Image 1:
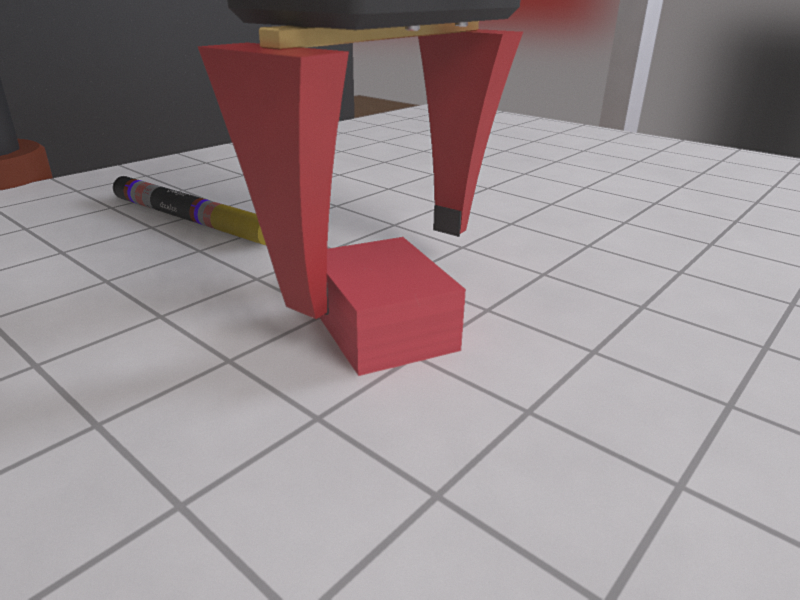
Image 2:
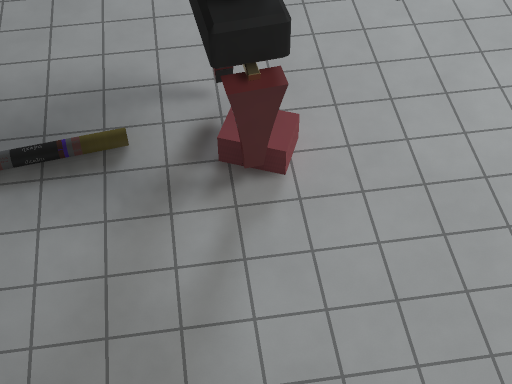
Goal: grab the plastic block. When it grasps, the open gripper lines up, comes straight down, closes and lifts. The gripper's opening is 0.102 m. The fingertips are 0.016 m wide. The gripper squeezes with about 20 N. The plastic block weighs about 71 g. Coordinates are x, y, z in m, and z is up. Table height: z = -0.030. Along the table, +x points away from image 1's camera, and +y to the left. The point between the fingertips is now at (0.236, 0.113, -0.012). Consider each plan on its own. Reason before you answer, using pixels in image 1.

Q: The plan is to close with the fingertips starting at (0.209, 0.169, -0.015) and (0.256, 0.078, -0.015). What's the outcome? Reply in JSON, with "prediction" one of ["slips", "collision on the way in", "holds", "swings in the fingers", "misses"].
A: Open fingertips: (257, 298) and (459, 257)
Their height above the table: 0.015 m
Way in: clear.
The fingers overlap it by 0.014 m from their tips.
Width at the pads: 0.046 m
Once gripped, the pads press on it head-on.
Weight: about 71 g
Center of mass: (382, 299), 0.026 m horizontally from the middle of where it's gripped
The pads can hold that.
Answer: {"prediction": "holds"}

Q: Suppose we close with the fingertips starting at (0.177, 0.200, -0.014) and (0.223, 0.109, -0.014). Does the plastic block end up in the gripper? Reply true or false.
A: Open fingertips: (158, 333) and (398, 282)
Their height above the table: 0.016 m
Way in: a finger hits the plastic block at (392, 250).
Answer: false

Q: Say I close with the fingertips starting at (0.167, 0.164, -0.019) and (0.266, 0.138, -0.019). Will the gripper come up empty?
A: Open fingertips: (248, 360) and (341, 254)
Their height above the table: 0.011 m
Way in: clear.
The fingers overlap it by 0.018 m from their tips.
They meet a corner or a slope.
That's too steep for friction to hold.
Answer: Yes

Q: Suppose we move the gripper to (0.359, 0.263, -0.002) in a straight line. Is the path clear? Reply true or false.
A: Path of the gripper's tip: (388, 266) to (157, 168)
Height above the table: 0.018 m to 0.028 m
Nothing is in the way.
Answer: true

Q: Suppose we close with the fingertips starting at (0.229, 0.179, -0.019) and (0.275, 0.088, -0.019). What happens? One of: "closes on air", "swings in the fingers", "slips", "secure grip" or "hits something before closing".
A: Open fingertips: (245, 285) and (436, 248)
Their height above the table: 0.011 m
Way in: clear.
Between the pads: nothing. They close 0.007 m to the side of it.
Answer: closes on air

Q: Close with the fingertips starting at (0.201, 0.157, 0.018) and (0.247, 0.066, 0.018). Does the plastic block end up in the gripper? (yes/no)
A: Open fingertips: (275, 232) and (491, 198)
Their height above the table: 0.048 m
Way in: clear.
Between the pads: nothing. They close 0.019 m short of it.
Answer: no

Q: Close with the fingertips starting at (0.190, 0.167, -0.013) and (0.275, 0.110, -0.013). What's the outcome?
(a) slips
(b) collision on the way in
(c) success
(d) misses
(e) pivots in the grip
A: Open fingertips: (250, 314) and (395, 236)
Their height above the table: 0.017 m
Way in: clear.
The fingers overlap it by 0.012 m from their tips.
They meet a corner or a slope.
That's too steep for friction to hold.
Answer: a

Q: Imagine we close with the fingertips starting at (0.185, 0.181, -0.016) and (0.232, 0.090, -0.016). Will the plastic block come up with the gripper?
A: Open fingertips: (215, 327) and (438, 279)
Their height above the table: 0.014 m
Way in: clear.
The fingers overlap it by 0.015 m from their tips.
Width at the pads: 0.046 m
Once gripped, the pads press on it head-on.
Weight: about 71 g
Center of mass: (382, 299), 0.008 m horizontally from the middle of where it's gripped
The pads can hold that.
Answer: Yes.
